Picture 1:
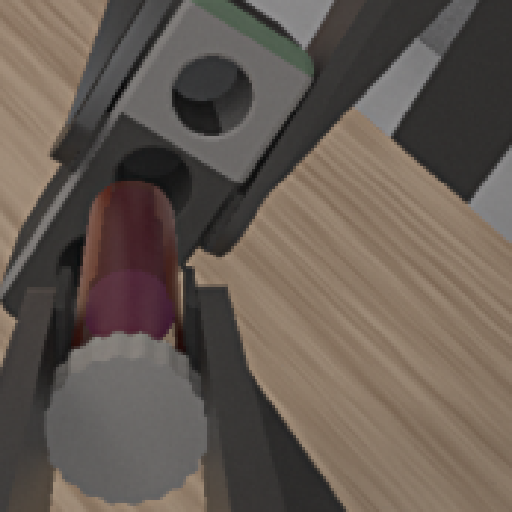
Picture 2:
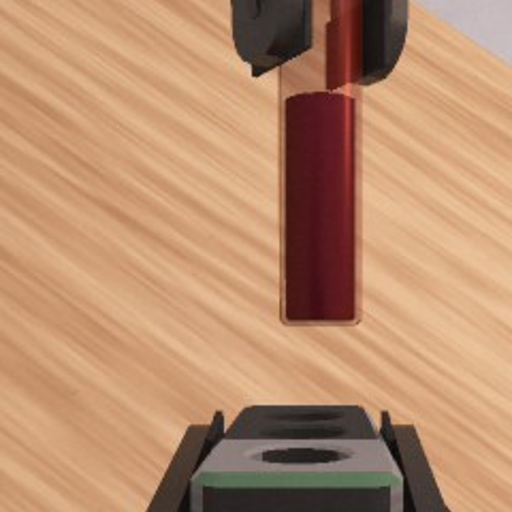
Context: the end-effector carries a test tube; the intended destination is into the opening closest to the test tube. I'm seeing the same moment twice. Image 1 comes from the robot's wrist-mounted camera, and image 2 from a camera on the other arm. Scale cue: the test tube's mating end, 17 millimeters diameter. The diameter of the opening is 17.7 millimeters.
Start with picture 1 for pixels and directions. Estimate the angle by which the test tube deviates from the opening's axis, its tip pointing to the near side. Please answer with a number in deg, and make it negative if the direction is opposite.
0
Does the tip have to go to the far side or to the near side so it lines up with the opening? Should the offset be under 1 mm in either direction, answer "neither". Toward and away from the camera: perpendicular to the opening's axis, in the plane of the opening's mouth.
neither
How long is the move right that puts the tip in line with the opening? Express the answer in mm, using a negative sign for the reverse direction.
4.6
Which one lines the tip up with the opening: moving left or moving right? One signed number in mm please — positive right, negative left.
4.6
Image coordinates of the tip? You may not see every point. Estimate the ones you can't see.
(131,218)
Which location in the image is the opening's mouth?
(153,186)
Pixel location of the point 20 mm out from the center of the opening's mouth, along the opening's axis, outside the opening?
(154,215)
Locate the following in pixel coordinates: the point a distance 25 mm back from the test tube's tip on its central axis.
(130,264)
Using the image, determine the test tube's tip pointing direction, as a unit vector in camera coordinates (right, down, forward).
[0.01, -0.26, 0.96]
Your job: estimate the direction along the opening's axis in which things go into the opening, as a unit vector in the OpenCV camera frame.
[0.01, -0.26, 0.97]
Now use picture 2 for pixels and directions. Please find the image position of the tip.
(320,324)
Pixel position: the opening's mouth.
(302,431)
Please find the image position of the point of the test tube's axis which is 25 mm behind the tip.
(320,202)
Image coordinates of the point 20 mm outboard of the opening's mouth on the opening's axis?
(301,333)
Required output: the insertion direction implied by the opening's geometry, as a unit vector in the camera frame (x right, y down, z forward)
[0.00, 1.00, 0.04]
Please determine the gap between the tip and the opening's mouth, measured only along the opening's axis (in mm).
21.6
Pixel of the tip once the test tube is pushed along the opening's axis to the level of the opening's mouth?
(320,429)
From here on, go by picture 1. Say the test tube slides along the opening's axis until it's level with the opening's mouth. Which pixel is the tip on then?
(132,186)
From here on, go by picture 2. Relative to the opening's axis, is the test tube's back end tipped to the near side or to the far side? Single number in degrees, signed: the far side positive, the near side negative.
0
